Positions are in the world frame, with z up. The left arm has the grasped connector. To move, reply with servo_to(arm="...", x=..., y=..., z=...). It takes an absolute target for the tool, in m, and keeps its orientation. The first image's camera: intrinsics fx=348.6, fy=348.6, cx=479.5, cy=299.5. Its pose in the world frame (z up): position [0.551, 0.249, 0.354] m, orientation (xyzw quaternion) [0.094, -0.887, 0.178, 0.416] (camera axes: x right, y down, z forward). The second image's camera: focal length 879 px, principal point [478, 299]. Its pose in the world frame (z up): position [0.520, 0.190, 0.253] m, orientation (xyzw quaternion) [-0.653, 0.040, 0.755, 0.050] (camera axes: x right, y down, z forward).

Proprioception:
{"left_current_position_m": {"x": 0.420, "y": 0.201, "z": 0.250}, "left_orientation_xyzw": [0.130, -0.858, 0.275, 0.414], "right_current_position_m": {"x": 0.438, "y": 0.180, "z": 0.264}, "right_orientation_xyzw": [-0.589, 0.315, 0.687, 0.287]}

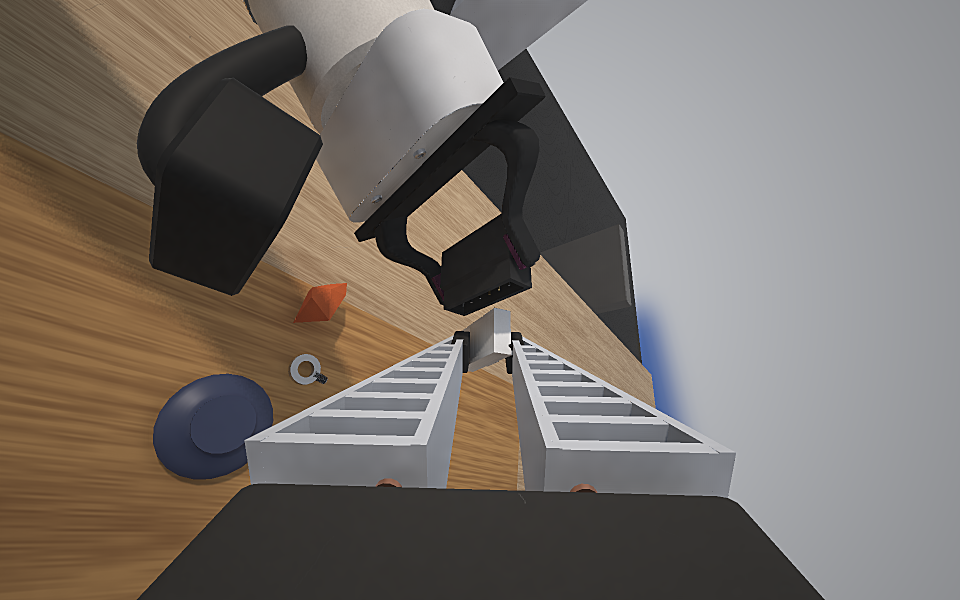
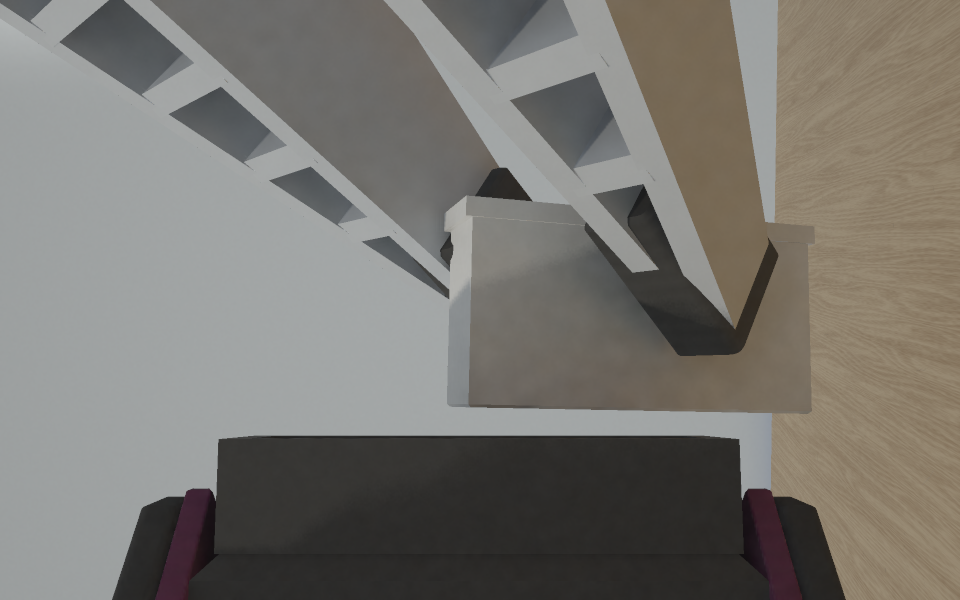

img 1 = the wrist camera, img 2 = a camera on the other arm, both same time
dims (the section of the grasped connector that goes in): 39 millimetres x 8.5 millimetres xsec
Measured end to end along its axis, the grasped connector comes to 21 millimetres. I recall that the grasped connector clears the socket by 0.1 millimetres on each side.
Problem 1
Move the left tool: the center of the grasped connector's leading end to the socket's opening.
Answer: servo_to(arm="left", x=0.437, y=0.198, z=0.264)

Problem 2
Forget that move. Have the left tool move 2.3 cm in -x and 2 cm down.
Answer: servo_to(arm="left", x=0.397, y=0.201, z=0.230)
